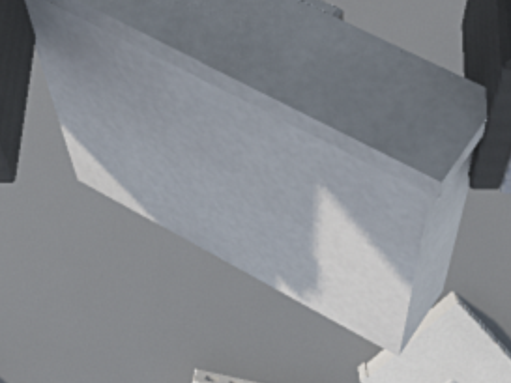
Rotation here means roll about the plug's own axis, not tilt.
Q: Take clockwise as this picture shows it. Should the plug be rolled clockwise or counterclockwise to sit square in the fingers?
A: Counterclockwise
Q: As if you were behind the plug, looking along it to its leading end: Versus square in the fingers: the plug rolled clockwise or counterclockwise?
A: Clockwise
